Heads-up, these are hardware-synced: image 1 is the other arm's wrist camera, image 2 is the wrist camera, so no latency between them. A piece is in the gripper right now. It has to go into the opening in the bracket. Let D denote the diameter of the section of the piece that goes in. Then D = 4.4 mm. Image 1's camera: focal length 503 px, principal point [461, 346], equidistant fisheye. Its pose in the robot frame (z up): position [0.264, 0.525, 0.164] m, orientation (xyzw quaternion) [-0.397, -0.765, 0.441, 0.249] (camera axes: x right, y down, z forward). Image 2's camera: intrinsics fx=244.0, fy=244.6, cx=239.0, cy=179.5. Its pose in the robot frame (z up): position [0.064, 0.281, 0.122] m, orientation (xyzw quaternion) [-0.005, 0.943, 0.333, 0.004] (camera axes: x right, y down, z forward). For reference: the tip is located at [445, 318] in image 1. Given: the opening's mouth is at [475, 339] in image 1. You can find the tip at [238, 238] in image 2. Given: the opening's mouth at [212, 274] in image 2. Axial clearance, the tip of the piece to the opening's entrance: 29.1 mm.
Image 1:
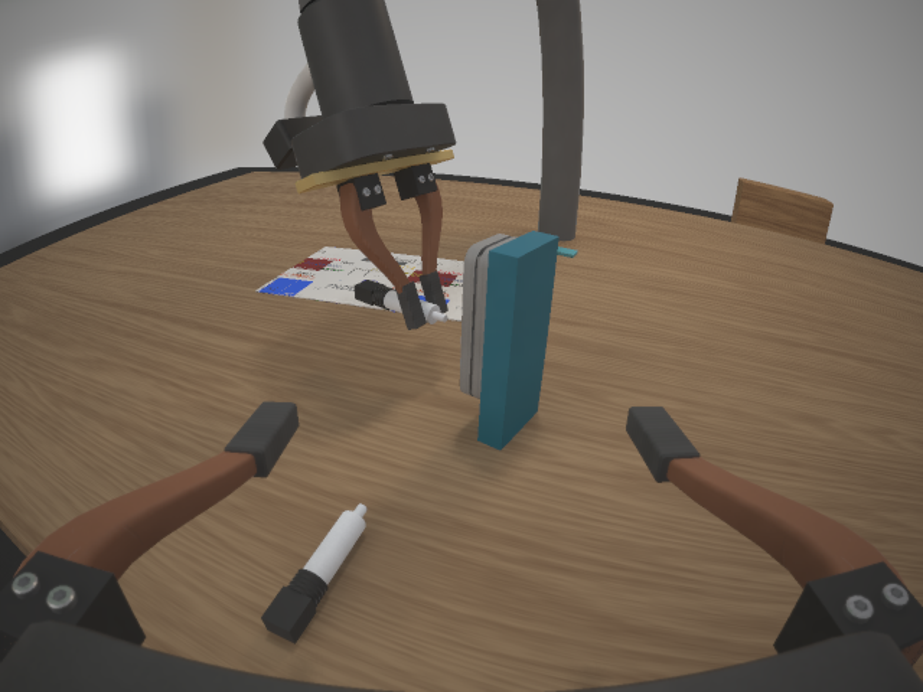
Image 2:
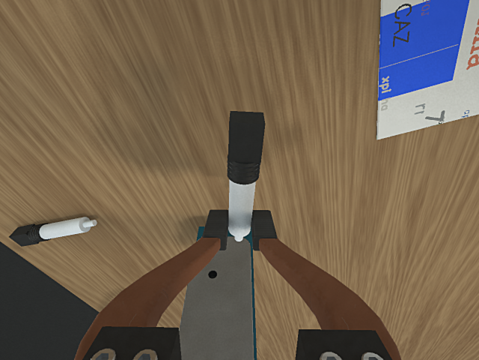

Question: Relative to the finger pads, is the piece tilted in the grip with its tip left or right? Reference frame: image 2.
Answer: Left
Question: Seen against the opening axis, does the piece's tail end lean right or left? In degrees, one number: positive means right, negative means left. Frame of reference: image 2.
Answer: 2
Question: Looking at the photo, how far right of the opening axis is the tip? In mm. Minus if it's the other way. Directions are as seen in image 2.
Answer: 15.1
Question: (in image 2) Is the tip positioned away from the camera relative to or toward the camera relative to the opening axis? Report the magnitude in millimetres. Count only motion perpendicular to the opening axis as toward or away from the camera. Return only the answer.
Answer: Away, 1.9 mm
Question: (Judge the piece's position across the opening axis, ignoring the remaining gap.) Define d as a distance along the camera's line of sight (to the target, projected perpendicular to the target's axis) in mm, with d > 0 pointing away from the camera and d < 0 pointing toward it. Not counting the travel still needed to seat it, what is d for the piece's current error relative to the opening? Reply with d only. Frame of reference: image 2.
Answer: 1.9
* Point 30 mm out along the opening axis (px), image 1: [427, 322]
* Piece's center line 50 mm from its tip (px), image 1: [379, 295]
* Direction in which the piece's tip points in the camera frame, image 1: [0.81, 0.31, -0.51]
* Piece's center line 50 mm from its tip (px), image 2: [244, 156]
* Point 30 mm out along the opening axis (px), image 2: [209, 242]
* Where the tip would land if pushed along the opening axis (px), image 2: [238, 269]
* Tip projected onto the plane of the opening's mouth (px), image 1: [491, 334]
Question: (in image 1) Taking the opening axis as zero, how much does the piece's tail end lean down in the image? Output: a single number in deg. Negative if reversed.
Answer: -1
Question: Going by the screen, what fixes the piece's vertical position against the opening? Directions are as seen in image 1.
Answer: Bring it lower
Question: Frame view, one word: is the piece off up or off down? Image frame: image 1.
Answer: up
